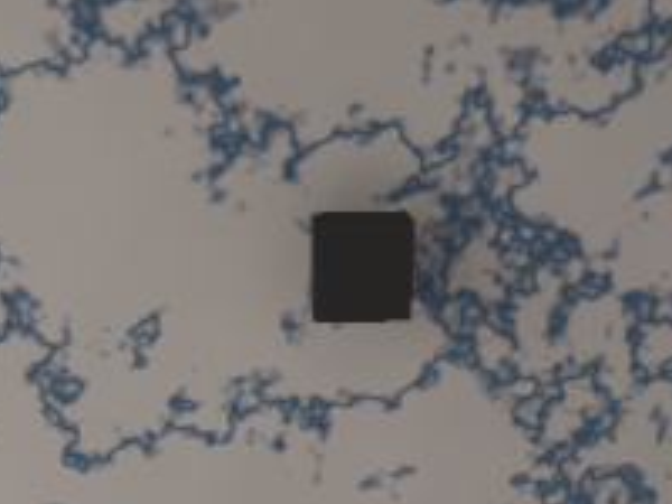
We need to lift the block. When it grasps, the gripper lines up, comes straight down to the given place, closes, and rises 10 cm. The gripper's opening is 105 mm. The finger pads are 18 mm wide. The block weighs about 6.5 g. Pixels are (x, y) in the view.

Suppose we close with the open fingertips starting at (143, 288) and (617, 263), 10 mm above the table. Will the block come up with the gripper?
Yes.
